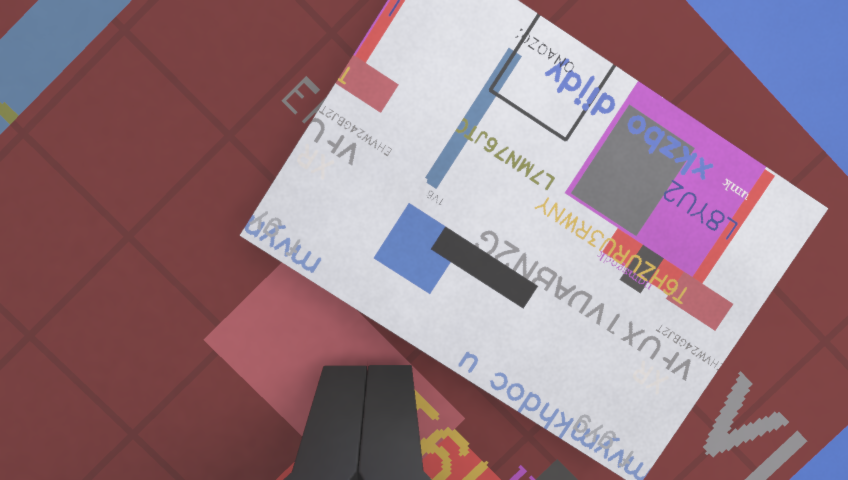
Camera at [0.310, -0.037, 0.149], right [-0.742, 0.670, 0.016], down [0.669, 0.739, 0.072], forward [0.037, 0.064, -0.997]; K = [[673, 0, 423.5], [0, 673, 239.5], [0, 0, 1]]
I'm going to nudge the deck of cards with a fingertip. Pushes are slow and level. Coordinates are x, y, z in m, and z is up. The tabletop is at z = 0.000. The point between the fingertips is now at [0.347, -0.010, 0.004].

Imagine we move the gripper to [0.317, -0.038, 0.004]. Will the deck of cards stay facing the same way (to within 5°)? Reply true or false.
false
